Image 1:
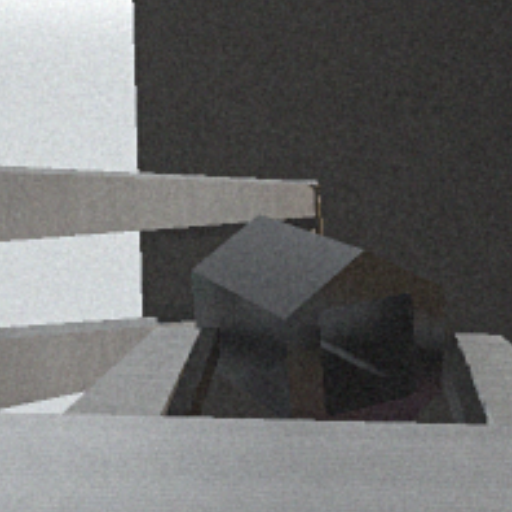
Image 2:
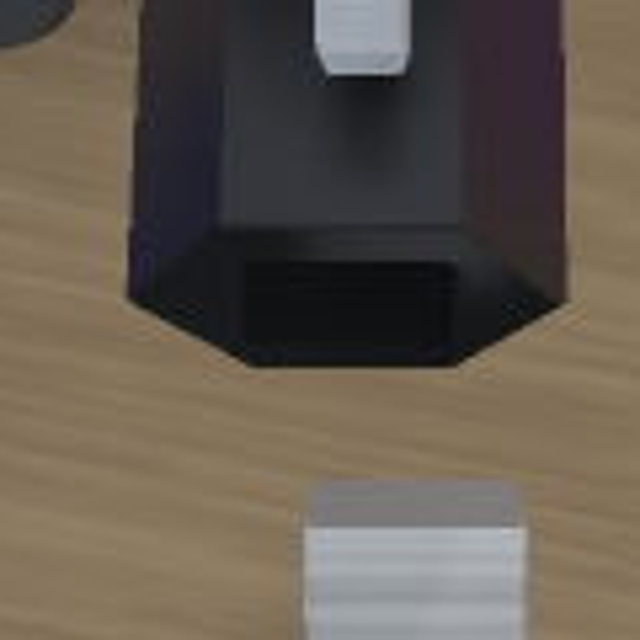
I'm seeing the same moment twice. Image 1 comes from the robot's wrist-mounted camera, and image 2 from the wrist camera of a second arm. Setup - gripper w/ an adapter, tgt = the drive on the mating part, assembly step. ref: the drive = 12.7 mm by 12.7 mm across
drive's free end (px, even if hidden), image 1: (270, 305)
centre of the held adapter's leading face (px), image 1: (263, 300)
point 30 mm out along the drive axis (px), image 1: (256, 367)
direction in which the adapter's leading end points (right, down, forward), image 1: [-0.45, -0.08, 0.89]
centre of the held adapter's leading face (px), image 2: (346, 305)
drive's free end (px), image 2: (416, 502)
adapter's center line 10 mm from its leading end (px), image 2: (349, 147)
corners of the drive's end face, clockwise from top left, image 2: (313, 480), (518, 480), (528, 527), (303, 527)
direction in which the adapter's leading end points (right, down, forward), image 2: [-0.01, 0.96, -0.29]
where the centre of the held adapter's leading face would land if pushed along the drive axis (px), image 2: (347, 502)
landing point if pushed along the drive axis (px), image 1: (268, 280)
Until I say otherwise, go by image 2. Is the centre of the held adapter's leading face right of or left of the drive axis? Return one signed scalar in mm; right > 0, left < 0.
-4.0
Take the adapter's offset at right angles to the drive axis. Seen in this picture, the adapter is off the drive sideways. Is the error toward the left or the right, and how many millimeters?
Toward the left, 4.0 mm
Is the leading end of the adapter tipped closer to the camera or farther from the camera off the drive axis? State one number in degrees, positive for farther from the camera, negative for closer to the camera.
-29
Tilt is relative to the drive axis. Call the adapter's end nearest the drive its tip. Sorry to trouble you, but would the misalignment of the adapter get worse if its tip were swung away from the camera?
No
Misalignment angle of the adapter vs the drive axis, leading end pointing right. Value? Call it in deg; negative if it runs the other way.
-1
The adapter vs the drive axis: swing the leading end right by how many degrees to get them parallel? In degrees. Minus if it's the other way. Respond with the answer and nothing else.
1
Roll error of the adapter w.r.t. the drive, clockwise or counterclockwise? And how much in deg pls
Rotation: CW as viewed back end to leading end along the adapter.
0°
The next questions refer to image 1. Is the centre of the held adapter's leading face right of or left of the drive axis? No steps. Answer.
left
